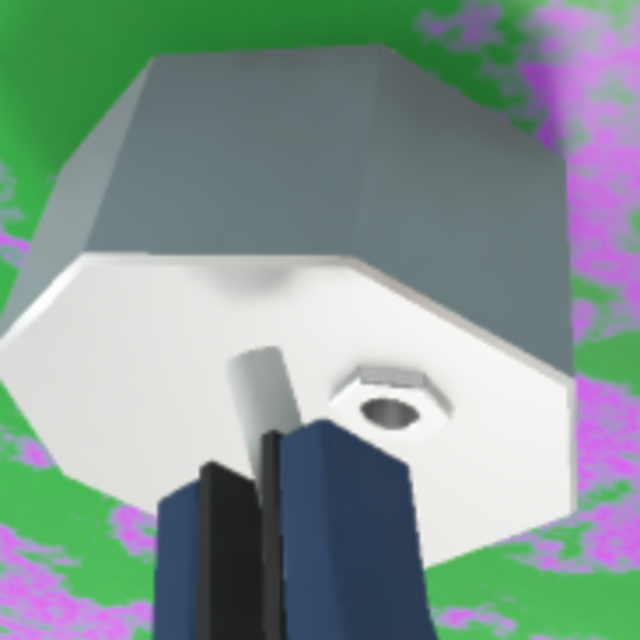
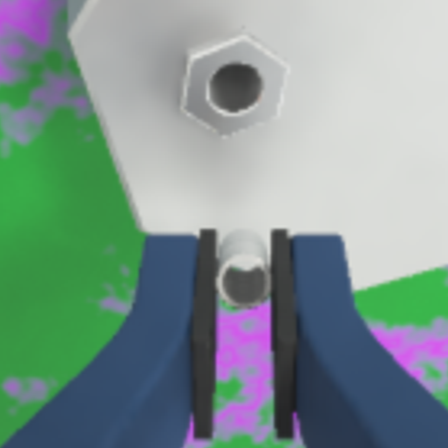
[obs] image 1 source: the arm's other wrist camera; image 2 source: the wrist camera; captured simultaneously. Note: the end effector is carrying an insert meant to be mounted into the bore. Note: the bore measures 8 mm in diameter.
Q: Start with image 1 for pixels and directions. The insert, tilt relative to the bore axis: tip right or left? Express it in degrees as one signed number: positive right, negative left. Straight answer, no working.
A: -25.5

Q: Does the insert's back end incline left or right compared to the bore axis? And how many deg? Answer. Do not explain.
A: 25.5 degrees right
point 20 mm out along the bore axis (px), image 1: (375, 560)
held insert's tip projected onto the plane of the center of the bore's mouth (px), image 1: (260, 320)
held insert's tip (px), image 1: (253, 358)
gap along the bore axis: 5.6 mm
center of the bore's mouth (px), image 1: (389, 414)
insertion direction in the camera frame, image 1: [0.19, -0.70, 0.69]
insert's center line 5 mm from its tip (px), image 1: (264, 397)
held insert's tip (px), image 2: (243, 252)
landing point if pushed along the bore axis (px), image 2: (237, 230)

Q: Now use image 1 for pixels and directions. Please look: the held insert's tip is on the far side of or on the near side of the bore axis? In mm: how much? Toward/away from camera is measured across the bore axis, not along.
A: 17.3 mm to the near side

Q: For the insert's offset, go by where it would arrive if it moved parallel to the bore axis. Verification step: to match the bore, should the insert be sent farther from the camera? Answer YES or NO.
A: YES

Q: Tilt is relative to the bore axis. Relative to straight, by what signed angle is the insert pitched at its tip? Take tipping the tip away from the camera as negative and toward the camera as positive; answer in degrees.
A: +14.7°

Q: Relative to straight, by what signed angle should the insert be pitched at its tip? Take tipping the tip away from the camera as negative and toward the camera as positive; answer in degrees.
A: -14.7°
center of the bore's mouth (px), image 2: (235, 89)
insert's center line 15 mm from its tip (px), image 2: (244, 271)

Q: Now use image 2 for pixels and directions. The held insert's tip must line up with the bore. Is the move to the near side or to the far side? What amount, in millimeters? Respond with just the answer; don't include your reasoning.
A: 24.6 mm to the near side

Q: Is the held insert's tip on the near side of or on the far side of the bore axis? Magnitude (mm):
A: 24.6 mm to the far side
